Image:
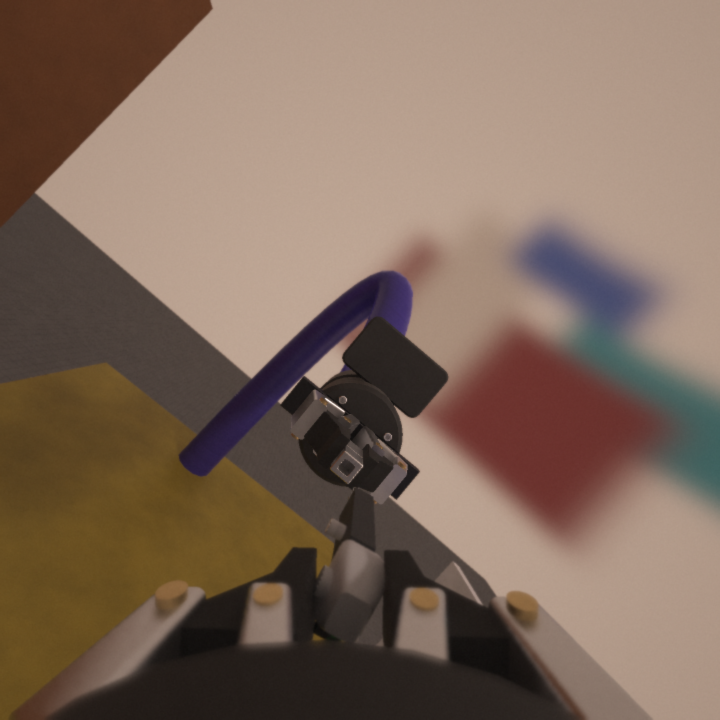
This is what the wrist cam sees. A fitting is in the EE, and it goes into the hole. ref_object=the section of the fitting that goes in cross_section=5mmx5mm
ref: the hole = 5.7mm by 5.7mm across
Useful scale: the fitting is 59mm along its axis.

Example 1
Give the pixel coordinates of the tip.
(357, 495)
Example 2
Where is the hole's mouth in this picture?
(346, 467)
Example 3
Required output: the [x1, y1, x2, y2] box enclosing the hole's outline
[337, 458, 355, 477]
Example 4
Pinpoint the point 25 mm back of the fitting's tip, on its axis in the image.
(354, 529)
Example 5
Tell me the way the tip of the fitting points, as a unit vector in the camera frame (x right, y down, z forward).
[0.02, 0.01, 1.00]
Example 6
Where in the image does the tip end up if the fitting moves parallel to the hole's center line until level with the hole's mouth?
(358, 470)
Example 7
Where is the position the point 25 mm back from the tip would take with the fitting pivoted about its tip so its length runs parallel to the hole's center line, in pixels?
(355, 531)
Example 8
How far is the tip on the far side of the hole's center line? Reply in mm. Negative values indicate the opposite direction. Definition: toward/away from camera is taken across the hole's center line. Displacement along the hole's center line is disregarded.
+0.5
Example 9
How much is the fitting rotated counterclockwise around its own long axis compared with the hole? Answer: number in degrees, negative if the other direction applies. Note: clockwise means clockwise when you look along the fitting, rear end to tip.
+10.9
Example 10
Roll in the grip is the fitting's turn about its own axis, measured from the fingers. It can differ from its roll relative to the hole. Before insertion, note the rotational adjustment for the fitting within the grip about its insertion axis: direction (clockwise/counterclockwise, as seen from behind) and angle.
Counterclockwise, 27.3°
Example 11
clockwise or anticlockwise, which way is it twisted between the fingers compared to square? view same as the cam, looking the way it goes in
clockwise
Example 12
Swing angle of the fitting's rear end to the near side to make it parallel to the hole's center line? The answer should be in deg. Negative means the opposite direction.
-1.0
